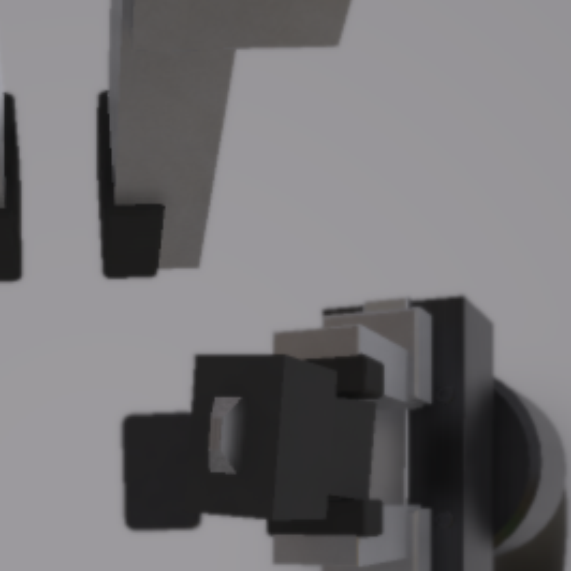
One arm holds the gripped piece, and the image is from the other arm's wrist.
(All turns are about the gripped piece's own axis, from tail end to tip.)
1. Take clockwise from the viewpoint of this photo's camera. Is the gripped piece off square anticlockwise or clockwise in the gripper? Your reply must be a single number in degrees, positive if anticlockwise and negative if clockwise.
-4
